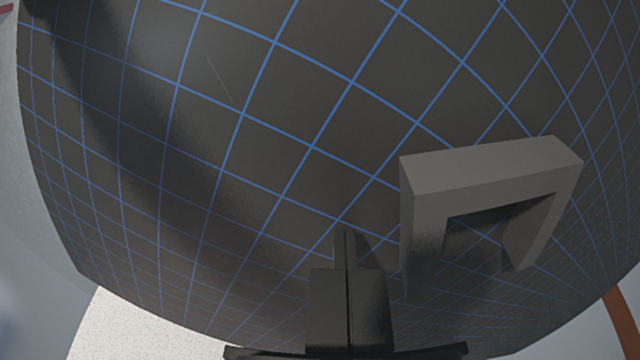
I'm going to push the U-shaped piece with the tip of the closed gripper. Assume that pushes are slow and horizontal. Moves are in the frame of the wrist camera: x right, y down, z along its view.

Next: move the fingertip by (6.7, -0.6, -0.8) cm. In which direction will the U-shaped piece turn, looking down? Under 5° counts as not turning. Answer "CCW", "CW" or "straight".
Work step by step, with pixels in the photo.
The push goes from (343, 238) to (460, 224).
In the photo, it goes mostly right.
The center of mass is at (489, 211). Projected to the push's height, it's at (484, 202).
The push's line passes below the center of mass.
Pushing right, below the center of mass, turns it counterclockwise.
Answer: CCW
